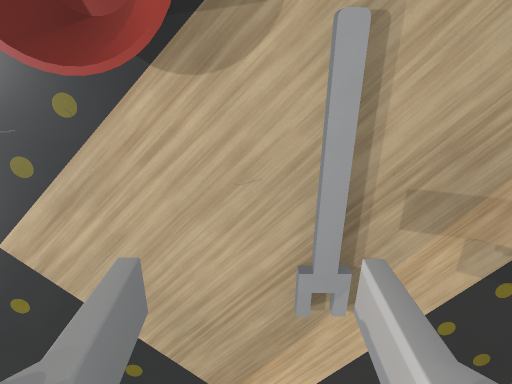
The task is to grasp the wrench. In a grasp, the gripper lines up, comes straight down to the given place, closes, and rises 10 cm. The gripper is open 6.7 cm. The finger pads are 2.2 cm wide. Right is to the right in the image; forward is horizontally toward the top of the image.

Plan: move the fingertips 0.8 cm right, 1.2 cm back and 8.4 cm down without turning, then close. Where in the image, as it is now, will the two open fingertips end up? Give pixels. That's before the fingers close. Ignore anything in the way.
[207, 204] and [326, 205]

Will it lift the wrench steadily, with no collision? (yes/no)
no
